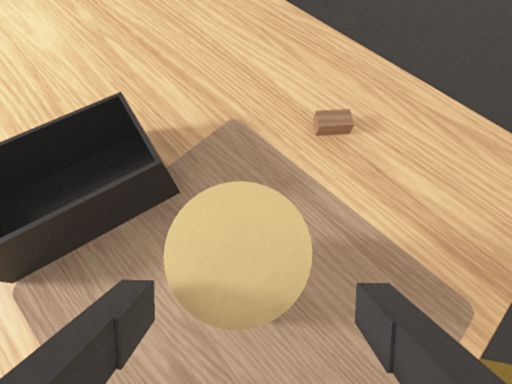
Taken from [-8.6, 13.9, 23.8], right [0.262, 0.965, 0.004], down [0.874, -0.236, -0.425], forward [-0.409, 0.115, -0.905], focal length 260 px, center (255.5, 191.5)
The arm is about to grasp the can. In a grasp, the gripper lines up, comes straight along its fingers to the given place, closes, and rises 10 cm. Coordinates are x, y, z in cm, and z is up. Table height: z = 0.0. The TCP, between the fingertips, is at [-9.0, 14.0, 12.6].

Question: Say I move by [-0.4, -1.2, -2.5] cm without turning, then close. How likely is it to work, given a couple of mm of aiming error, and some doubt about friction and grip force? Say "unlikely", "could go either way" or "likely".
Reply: could go either way

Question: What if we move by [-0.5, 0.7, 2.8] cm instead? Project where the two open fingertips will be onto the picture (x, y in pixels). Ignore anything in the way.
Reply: [145, 272] and [401, 276]

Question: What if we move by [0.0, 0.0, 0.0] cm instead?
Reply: [155, 301] and [355, 303]

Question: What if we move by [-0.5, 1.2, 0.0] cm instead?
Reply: [183, 280] and [377, 282]

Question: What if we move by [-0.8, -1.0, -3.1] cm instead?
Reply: [155, 292] and [310, 294]

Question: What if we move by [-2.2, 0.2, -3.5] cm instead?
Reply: [176, 260] and [319, 262]

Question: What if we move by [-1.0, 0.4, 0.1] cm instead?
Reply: [163, 271] and [355, 274]

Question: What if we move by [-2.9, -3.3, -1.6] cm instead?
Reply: [91, 258] and [255, 260]
